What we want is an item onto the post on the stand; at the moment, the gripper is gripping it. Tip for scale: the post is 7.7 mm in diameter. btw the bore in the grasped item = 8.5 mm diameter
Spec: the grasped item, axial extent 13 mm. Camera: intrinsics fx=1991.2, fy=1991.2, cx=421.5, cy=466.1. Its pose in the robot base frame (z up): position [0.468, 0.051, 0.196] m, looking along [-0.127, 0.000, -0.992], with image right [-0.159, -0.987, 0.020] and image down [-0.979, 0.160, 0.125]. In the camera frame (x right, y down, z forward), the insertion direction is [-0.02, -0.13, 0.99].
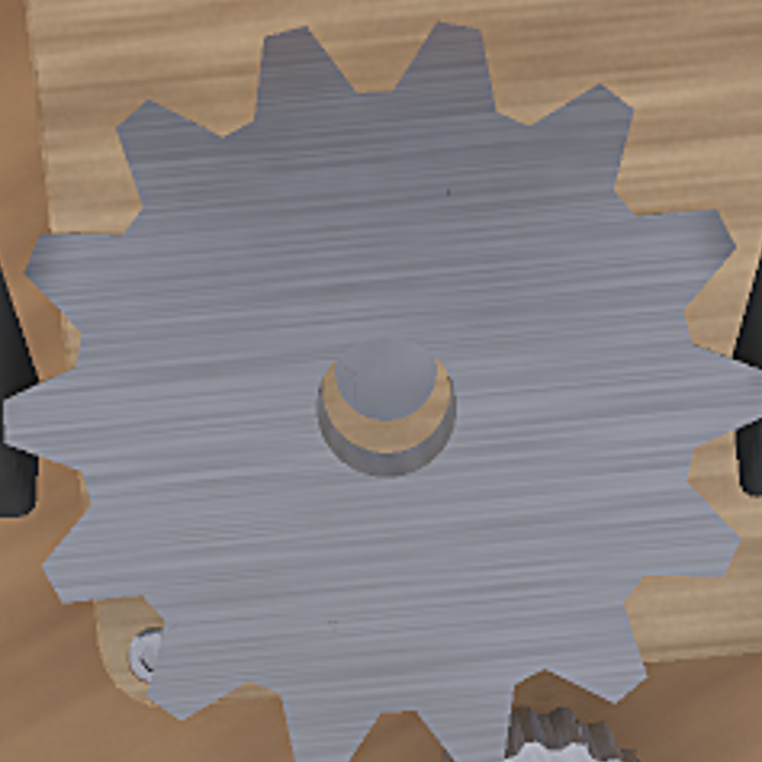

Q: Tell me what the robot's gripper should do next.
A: It's lined up and straight, so slide it straight on.
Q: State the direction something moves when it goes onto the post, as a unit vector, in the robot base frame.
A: [0.00, 0.00, -1.00]
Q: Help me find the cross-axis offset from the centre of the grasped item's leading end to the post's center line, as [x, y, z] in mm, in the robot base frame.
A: [0.0, 0.0, 0.0]
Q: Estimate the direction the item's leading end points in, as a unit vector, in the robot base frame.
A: [0.00, 0.00, -1.00]
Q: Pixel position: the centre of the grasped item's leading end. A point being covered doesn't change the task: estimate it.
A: [386, 389]
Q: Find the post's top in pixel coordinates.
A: [385, 369]
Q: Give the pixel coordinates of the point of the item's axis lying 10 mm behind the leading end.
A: [386, 403]
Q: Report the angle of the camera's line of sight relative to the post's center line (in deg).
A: 4 deg
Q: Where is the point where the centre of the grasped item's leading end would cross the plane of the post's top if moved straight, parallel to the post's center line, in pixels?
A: [385, 369]
